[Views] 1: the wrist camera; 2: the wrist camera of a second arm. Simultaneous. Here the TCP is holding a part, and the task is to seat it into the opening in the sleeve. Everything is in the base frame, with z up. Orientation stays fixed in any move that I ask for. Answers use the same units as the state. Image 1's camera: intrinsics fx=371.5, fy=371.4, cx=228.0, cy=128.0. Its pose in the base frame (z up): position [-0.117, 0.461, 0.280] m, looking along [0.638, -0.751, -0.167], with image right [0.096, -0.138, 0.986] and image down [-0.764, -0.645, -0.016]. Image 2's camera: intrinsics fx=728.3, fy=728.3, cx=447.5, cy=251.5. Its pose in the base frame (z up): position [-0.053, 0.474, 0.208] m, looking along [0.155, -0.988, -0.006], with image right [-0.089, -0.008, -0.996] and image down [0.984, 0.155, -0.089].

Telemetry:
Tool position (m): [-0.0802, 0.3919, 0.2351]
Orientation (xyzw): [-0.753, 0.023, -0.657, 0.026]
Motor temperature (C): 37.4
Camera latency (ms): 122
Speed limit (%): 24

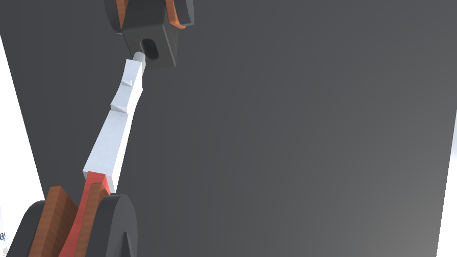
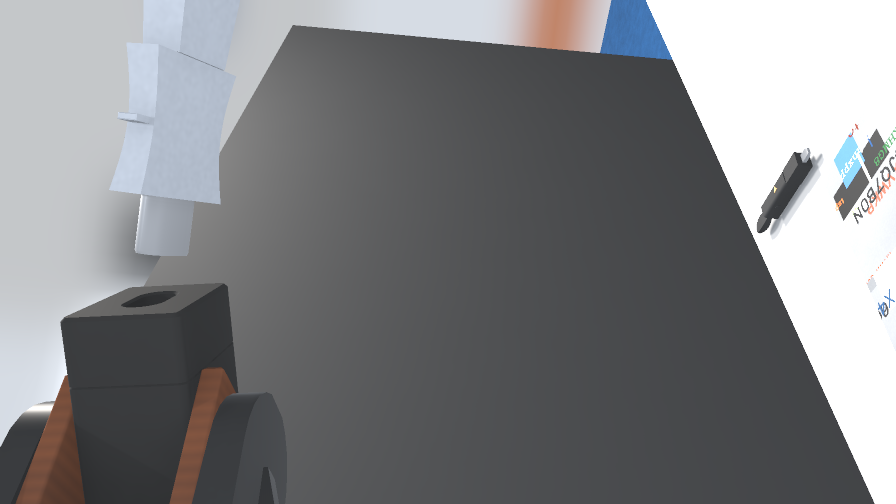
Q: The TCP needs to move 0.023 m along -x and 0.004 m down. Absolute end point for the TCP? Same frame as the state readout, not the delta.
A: [-0.1032, 0.3919, 0.2311]
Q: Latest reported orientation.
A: [-0.753, 0.023, -0.657, 0.026]
